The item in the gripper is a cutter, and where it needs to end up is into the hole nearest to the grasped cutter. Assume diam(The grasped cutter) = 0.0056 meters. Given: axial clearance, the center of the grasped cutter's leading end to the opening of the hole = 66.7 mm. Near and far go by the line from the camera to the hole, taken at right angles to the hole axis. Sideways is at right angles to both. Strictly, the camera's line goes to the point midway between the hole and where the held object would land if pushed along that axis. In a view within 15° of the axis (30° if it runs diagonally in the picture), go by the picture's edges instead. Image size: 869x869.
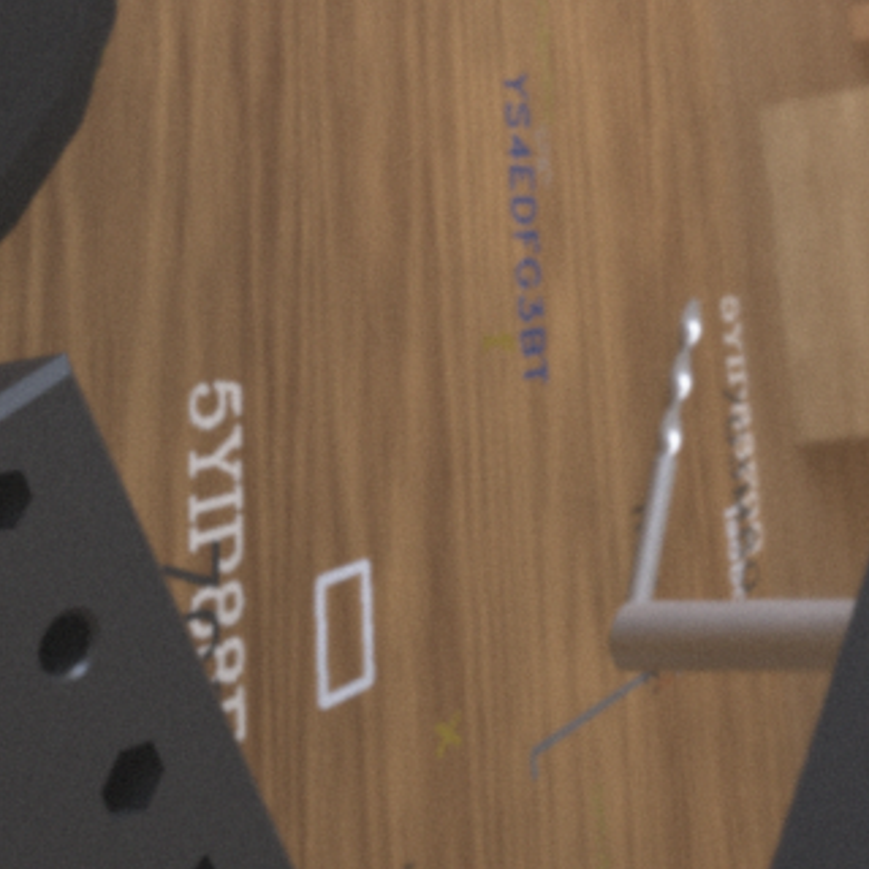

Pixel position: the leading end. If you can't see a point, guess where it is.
(621, 636)
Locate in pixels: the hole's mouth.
(69, 644)
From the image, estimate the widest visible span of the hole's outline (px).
67
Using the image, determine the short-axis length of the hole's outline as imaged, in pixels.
46
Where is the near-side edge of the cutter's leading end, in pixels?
(608, 638)
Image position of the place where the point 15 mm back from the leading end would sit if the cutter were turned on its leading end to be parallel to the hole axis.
(769, 626)
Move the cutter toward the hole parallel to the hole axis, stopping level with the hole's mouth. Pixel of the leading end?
(69, 676)
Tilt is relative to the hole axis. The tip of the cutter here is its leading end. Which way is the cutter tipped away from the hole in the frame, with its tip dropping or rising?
rising
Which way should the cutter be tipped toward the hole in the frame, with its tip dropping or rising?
dropping
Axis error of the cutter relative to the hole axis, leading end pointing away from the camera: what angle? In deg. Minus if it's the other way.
-2
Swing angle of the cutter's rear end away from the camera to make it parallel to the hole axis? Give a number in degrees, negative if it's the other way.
-2
